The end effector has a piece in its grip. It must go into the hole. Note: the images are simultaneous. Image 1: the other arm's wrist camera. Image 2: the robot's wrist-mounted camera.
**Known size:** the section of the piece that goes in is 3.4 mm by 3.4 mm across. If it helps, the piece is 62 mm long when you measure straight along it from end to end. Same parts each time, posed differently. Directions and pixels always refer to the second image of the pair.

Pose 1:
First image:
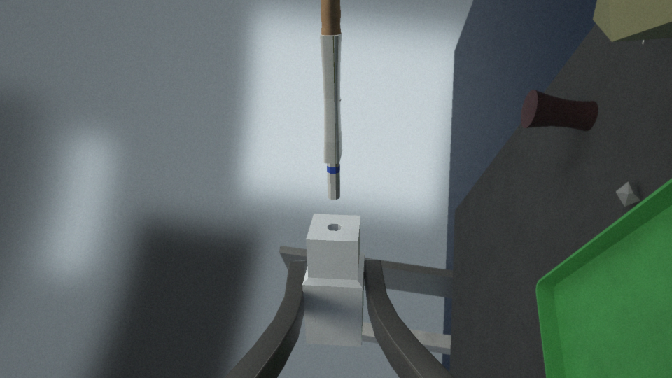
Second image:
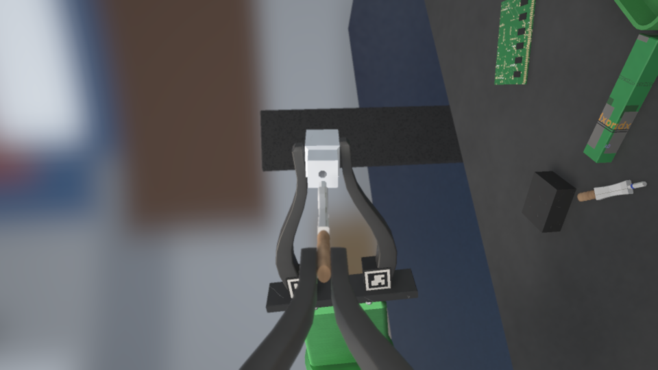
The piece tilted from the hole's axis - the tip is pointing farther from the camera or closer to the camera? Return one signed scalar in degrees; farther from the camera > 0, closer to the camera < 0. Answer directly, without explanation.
0

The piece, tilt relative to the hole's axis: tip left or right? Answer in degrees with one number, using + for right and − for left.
0

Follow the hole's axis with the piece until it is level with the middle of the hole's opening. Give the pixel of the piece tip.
[322, 174]

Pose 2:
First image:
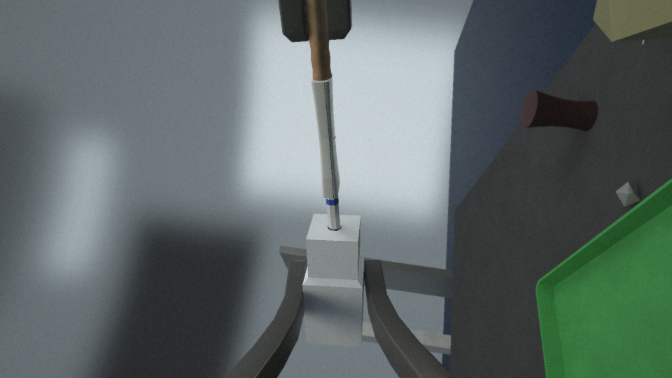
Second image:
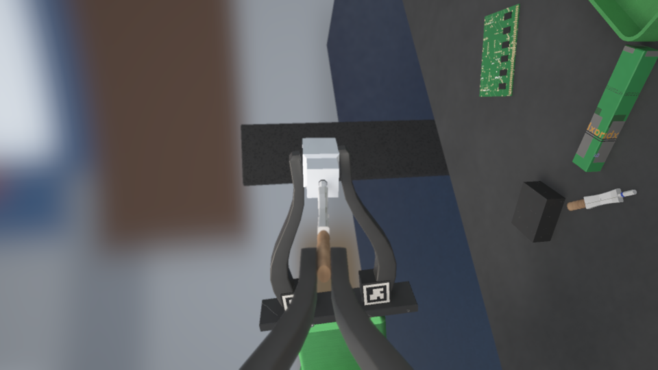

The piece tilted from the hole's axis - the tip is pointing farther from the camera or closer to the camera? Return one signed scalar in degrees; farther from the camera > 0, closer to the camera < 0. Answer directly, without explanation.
-2

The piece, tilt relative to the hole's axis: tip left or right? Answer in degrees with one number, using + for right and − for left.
3

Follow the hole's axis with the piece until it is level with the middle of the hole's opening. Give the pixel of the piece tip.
[322, 183]

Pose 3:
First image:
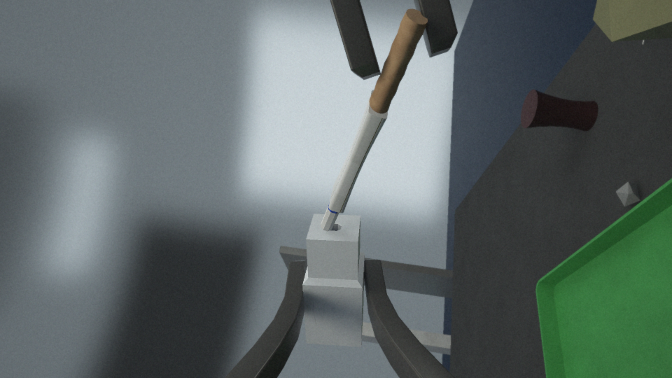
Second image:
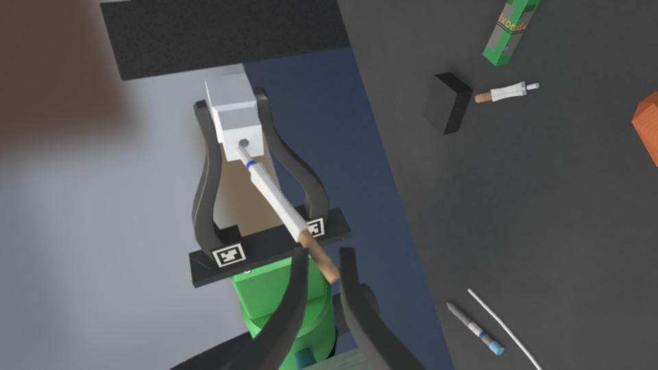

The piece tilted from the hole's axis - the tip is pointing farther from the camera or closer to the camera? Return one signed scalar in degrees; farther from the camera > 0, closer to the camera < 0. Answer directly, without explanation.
-19

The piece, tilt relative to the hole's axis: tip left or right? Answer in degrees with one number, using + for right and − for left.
-17

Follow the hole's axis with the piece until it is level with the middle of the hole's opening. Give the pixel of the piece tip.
[238, 147]

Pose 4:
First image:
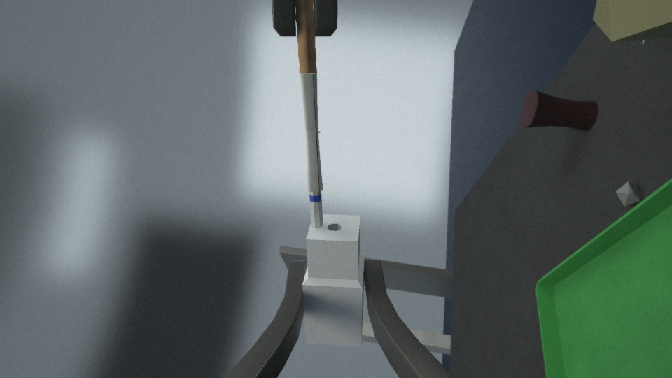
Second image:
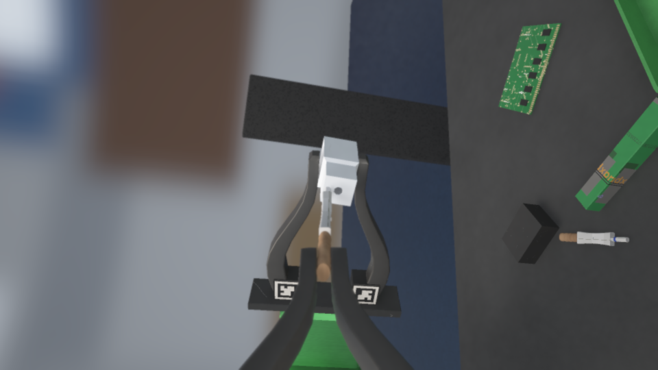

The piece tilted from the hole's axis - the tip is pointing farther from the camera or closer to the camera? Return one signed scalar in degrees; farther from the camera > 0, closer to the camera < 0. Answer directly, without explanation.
7

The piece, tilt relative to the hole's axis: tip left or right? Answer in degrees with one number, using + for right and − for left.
1

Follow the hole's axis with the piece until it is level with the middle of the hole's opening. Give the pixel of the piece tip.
[327, 189]
